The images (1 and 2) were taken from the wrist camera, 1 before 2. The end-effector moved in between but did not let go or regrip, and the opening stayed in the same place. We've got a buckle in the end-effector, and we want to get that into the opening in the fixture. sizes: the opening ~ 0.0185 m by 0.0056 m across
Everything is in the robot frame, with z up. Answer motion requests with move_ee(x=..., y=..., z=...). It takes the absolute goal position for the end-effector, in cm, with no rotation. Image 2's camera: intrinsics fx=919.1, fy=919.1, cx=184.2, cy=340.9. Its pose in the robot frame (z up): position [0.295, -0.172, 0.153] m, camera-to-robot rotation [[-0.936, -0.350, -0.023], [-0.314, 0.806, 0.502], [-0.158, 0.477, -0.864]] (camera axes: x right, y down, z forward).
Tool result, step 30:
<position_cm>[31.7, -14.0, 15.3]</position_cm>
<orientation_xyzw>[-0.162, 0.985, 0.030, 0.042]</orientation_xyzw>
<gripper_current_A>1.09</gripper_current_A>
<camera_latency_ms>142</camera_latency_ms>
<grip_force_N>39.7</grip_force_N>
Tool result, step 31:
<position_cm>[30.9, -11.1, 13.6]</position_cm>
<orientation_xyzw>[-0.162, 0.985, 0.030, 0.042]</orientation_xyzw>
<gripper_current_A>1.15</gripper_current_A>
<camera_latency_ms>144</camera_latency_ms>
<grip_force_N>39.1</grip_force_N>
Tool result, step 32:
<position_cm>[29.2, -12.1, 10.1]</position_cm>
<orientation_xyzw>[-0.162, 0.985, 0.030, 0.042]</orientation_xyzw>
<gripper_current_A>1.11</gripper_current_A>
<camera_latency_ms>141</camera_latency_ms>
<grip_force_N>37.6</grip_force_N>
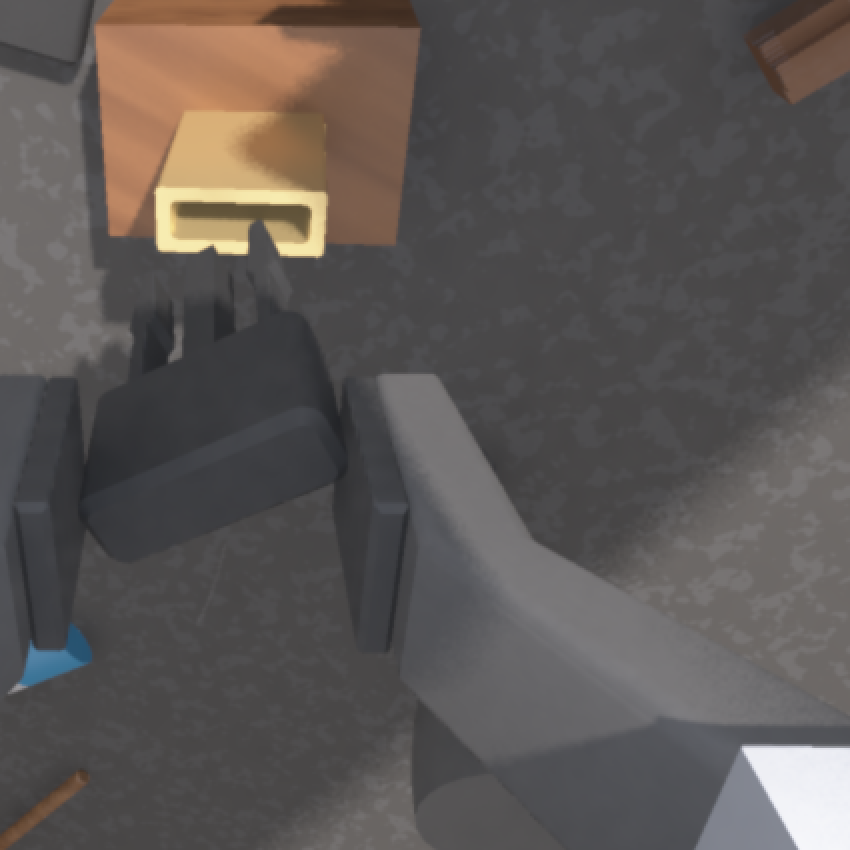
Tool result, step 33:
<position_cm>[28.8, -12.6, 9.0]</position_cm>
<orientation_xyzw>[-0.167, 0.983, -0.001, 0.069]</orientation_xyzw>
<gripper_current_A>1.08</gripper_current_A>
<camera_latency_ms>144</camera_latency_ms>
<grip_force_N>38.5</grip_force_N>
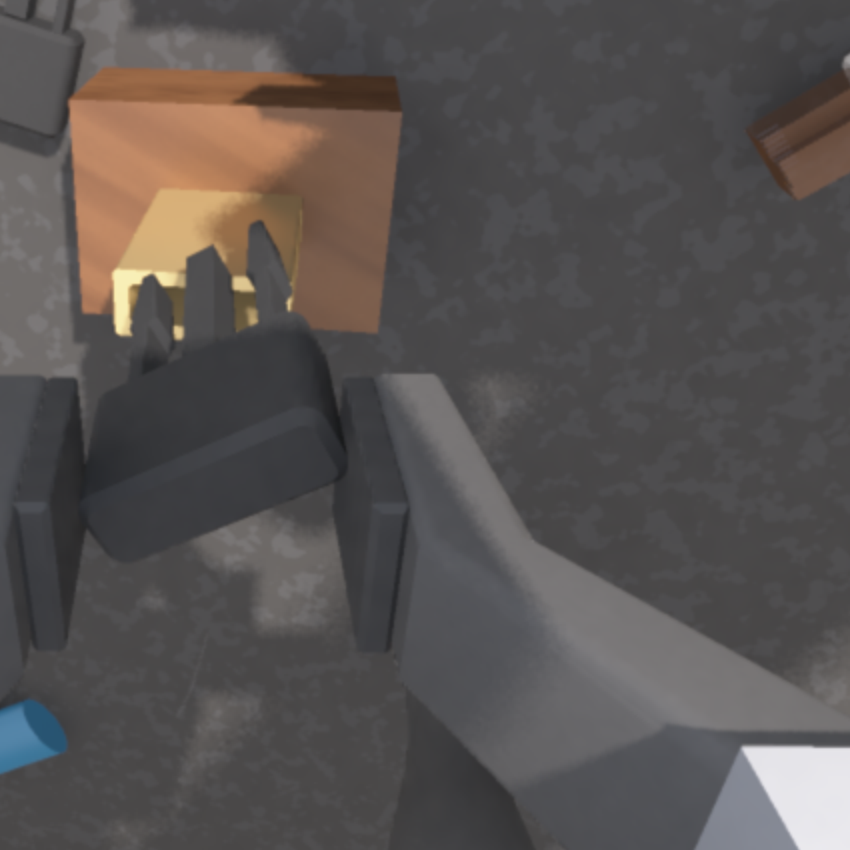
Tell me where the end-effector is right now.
[28.8, -12.6, 9.0]

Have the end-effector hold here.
move_ee(x=28.8, y=-12.6, z=9.0)
